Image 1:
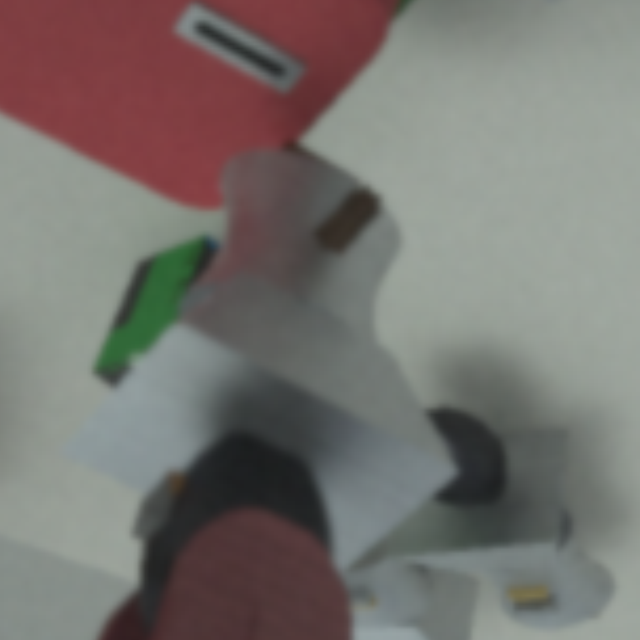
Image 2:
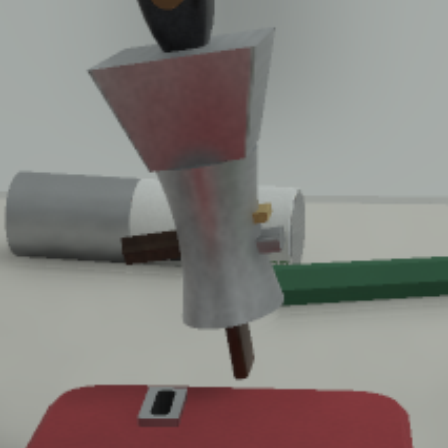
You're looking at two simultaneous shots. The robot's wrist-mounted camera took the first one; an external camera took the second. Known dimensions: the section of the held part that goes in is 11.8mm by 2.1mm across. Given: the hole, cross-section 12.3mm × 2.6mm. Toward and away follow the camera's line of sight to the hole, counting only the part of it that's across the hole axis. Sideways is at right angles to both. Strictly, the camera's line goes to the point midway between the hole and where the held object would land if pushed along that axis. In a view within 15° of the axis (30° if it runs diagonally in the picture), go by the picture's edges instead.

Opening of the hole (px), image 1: (240, 49)
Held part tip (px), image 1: (322, 164)
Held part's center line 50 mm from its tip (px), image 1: (254, 487)
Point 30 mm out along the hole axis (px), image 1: (159, 245)
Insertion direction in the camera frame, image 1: [0.12, -0.68, 0.72]
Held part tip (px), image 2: (244, 369)
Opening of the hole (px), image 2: (163, 402)
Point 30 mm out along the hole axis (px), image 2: (163, 184)
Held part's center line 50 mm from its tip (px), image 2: (182, 24)
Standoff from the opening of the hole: 0 mm
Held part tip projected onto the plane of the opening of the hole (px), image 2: (244, 371)
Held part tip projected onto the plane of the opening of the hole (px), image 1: (323, 162)
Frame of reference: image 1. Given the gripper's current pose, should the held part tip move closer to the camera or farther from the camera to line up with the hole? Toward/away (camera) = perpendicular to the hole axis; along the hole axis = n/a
Closer
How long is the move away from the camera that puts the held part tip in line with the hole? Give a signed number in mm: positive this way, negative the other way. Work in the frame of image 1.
-14
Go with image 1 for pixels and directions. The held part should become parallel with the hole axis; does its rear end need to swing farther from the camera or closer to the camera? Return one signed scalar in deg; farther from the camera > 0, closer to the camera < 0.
+10
